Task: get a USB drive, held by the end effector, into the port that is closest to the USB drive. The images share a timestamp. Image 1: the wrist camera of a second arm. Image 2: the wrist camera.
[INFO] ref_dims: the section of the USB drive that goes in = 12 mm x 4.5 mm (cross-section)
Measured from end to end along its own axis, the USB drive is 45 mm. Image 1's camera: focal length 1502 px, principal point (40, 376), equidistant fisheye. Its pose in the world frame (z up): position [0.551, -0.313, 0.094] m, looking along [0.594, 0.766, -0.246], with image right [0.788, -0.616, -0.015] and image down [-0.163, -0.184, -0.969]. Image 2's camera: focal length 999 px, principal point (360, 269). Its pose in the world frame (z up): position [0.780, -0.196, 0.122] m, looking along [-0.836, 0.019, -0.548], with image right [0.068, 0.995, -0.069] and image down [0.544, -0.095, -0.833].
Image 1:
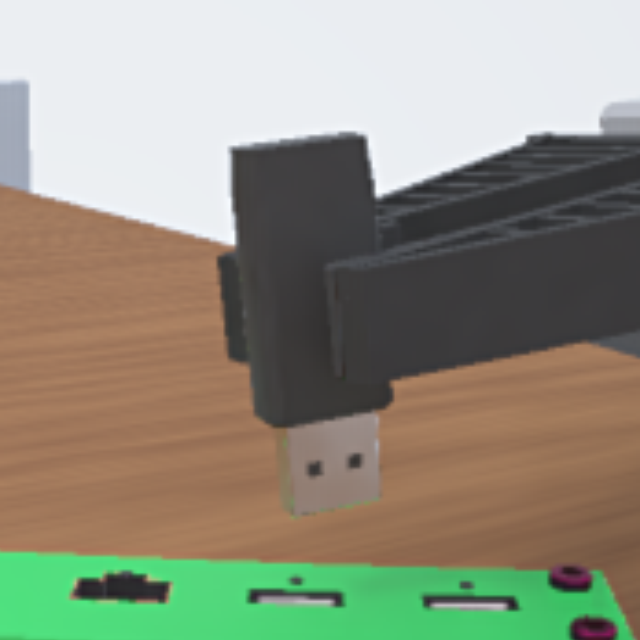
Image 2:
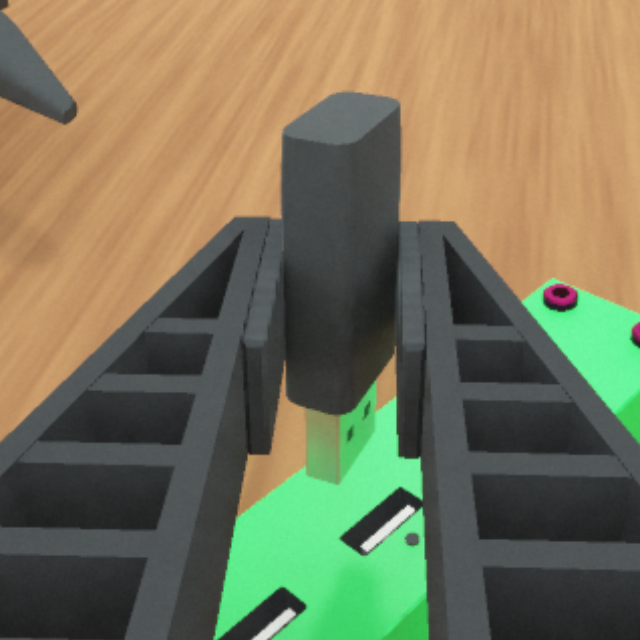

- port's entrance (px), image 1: (296, 597)
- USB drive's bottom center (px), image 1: (331, 504)
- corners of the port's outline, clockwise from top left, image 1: (248, 588), (344, 591), (345, 606), (246, 603)
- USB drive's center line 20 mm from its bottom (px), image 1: (318, 348)
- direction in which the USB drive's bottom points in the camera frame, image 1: [0.13, 0.97, 0.22]
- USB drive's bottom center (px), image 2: (341, 453)
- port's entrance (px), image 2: (383, 520)
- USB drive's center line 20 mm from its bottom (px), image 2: (342, 319)
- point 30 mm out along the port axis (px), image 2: (369, 345)
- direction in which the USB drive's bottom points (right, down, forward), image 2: [-0.01, 0.88, 0.48]
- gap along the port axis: 13.8 mm
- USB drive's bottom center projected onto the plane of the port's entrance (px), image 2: (349, 528)
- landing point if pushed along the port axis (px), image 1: (326, 606)
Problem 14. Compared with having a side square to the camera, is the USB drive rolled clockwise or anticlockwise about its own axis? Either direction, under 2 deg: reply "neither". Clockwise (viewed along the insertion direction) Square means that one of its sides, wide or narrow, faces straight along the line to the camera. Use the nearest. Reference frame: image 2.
clockwise
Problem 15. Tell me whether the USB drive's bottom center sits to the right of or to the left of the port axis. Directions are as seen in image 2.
left
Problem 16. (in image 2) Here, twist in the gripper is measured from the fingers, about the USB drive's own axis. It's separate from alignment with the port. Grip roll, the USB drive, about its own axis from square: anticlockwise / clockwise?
clockwise
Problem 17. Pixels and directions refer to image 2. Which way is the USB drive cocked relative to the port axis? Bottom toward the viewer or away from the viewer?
toward
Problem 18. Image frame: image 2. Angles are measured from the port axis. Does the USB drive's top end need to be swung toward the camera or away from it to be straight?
The top end needs to be swung toward the camera.
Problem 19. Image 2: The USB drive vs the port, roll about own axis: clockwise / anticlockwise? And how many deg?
21 deg anticlockwise
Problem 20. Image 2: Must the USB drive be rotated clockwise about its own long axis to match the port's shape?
yes
